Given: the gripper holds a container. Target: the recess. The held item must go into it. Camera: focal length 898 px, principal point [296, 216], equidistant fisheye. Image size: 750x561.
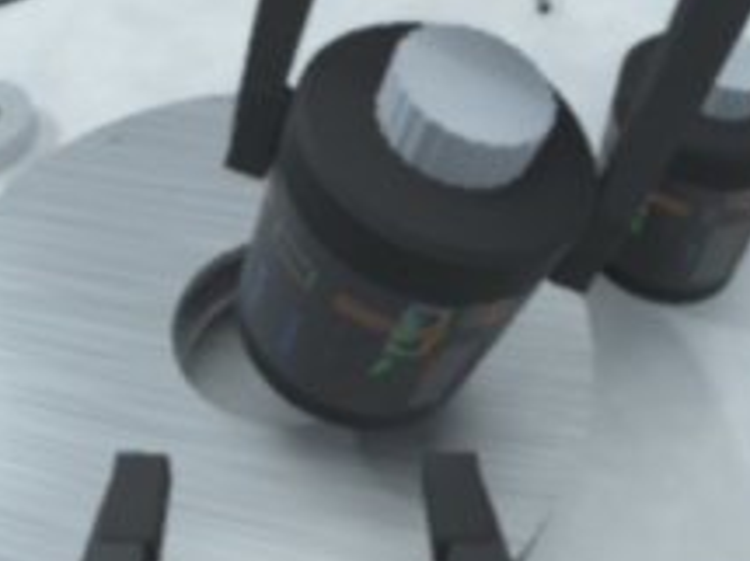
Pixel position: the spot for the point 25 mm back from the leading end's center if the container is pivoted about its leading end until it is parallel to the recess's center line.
[357, 260]
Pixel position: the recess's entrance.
[285, 324]
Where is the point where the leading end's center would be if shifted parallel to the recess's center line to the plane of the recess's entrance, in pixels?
[355, 354]
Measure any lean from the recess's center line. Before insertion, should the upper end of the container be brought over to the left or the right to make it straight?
left
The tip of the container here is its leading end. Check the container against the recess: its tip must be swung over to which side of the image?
Right
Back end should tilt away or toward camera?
away
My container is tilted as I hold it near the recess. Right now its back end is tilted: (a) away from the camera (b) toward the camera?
b
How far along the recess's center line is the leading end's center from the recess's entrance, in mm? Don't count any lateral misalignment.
15.8 mm
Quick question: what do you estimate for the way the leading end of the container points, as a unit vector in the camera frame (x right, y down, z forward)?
[-0.20, 0.59, 0.78]
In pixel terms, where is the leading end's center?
[356, 321]
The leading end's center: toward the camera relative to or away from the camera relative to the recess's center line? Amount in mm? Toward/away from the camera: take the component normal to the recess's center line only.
10.7 mm toward
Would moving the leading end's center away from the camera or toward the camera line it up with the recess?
away
